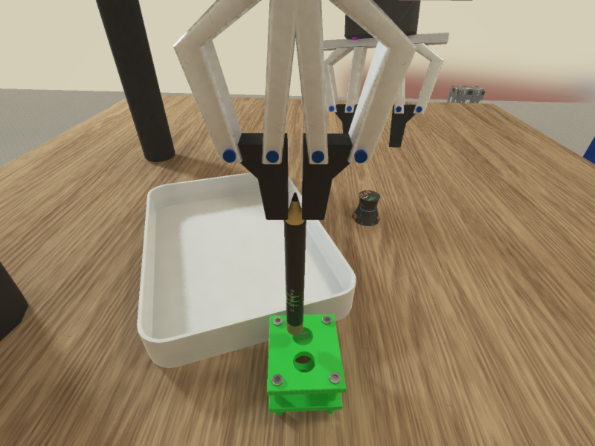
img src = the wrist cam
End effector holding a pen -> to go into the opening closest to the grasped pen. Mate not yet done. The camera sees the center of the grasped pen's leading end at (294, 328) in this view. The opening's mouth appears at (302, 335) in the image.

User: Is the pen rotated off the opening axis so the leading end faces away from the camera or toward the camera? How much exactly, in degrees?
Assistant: away, 1.9°

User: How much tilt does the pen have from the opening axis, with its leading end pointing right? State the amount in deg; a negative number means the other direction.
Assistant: 0.4

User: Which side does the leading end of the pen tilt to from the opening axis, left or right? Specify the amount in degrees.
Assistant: right, 0.4°

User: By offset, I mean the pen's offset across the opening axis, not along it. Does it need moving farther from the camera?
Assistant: Yes.

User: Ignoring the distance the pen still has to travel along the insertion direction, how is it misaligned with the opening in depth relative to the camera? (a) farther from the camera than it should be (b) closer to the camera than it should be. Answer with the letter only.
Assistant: b

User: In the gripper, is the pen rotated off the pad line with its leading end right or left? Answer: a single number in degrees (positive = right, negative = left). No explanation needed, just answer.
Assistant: 0.0
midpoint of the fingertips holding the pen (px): (295, 212)
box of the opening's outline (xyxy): [292, 327, 313, 345]
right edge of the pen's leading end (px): (301, 328)
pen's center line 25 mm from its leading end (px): (294, 302)
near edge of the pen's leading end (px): (294, 334)
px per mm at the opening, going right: 1.6
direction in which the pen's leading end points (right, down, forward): [-0.01, 0.79, 0.61]
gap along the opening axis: 10.8 mm
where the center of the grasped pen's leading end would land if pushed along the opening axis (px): (294, 339)
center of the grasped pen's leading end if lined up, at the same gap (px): (303, 325)
